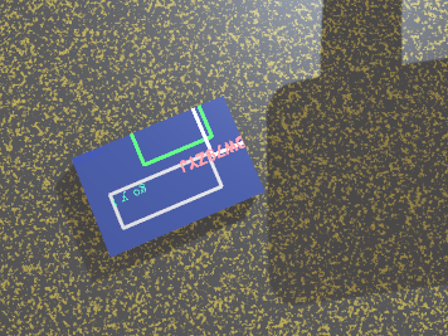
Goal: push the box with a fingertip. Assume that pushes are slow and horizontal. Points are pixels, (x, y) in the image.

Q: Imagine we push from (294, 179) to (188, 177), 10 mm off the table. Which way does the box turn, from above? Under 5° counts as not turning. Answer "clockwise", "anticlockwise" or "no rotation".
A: no rotation
